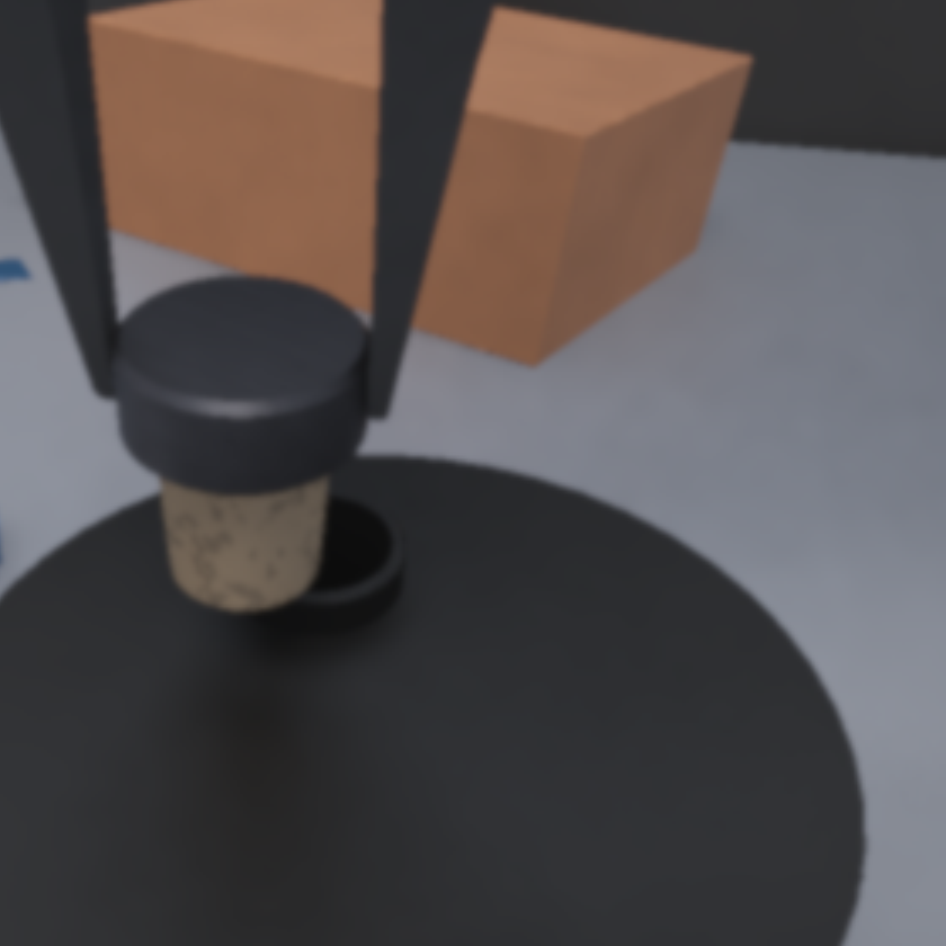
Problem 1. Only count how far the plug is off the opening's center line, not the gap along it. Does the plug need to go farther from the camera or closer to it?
Farther from the camera, by 12.0 mm.
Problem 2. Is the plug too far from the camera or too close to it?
Too close to the camera, by 12.0 mm.
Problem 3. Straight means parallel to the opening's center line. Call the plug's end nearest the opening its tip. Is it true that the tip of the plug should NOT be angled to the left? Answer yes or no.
yes
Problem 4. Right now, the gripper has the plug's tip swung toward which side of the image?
Left
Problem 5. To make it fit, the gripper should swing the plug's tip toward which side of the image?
Right
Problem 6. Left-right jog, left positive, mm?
-9.2 mm
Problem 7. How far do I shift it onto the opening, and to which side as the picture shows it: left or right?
9.2 mm to the right
